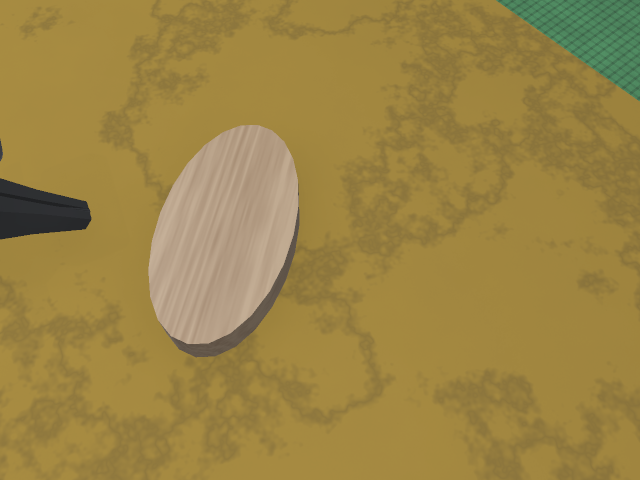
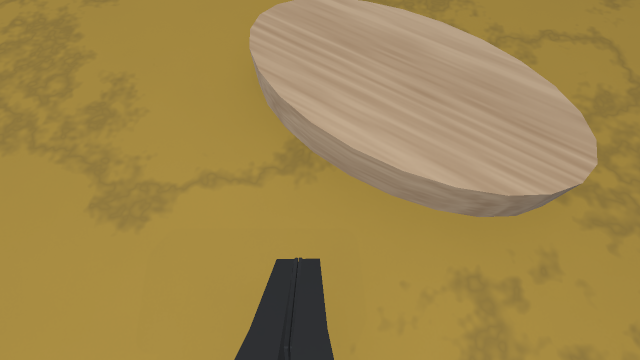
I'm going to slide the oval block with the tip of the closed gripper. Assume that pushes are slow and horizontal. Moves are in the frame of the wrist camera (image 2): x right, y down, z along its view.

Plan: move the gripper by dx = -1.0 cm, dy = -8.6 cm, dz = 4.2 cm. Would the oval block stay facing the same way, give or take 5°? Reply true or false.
false

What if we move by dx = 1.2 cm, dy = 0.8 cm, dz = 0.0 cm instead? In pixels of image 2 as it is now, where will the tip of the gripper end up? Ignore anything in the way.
[340, 297]
